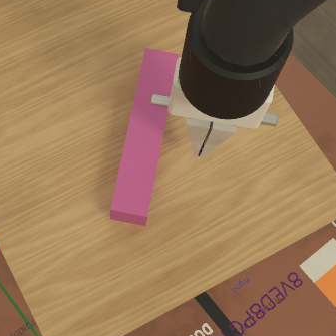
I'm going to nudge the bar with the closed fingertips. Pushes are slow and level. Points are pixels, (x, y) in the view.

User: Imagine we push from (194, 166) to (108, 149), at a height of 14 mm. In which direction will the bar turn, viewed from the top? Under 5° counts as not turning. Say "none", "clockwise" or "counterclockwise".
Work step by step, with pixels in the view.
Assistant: In the view, it goes mostly left.
The center of mass is at (145, 134).
The push's line passes below the center of mass.
Pushing left, below the center of mass, turns it clockwise.
Answer: clockwise
